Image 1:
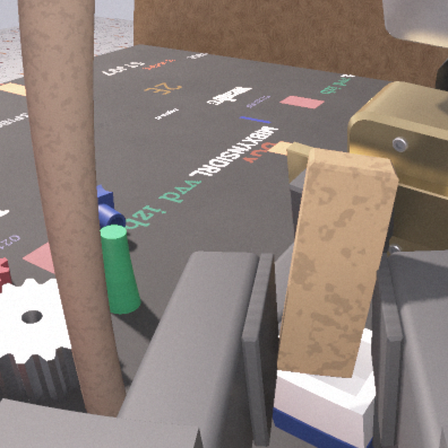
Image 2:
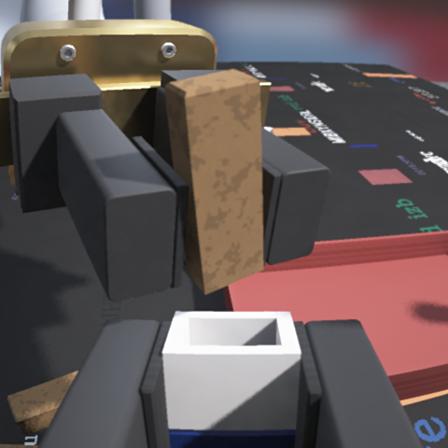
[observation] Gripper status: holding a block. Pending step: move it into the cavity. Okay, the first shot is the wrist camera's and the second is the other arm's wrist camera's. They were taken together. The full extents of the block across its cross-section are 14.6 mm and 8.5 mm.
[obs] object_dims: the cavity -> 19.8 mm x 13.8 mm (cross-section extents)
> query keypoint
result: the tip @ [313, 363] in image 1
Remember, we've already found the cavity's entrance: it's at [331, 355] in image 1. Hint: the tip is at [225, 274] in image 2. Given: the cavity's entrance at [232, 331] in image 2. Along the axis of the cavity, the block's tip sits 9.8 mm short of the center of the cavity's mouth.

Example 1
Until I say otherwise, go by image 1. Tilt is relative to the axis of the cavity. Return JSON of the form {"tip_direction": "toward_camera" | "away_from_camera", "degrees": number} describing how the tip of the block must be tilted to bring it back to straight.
{"tip_direction": "away_from_camera", "degrees": 16.2}
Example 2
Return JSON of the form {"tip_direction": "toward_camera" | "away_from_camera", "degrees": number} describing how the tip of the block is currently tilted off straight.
{"tip_direction": "toward_camera", "degrees": 16.2}
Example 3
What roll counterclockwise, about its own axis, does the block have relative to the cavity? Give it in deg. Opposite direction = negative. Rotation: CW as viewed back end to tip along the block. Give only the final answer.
30.9
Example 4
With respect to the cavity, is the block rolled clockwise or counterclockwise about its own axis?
counterclockwise
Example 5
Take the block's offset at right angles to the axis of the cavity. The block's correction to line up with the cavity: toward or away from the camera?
Away
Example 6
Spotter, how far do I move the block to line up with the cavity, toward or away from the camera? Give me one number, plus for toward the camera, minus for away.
-7.9 mm
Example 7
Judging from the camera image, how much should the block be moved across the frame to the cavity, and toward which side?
3.9 mm toward the right
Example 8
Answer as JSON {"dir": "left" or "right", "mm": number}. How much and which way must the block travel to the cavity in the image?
{"dir": "right", "mm": 3.9}
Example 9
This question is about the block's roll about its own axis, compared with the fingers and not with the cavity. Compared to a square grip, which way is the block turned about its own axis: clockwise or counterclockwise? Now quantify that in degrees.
counterclockwise, 1.5°
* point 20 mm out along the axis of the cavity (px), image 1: [325, 300]
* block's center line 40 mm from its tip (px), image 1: [349, 180]
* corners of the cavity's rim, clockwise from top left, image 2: [188, 317], [276, 317], [282, 345], [181, 345]
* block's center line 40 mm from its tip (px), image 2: [213, 99]
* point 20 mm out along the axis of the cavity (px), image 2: [231, 239]
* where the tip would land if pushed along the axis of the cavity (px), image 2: [225, 314]
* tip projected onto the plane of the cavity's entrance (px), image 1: [317, 387]
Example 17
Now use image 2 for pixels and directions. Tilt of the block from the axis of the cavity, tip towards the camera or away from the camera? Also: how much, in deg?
away, 21.5°
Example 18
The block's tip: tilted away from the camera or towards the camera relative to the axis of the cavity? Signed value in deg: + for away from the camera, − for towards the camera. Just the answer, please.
21.5
